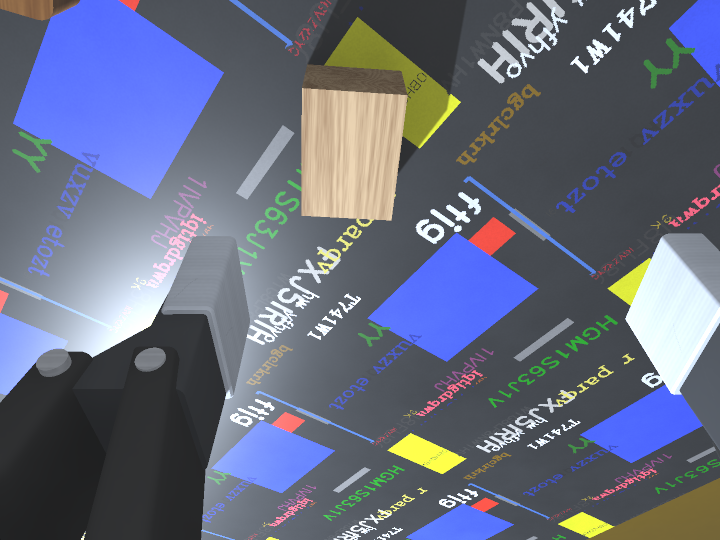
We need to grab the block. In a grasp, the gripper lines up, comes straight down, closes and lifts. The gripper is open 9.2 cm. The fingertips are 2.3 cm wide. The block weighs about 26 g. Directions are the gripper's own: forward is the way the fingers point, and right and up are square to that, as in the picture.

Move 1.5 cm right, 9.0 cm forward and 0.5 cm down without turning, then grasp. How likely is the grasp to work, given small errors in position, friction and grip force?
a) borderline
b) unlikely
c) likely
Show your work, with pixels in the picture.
Open fingertips: (324, 139) and (568, 138)
Their height above the table: 1.0 cm
Way in: a finger hits the block at (320, 125).
Answer: b
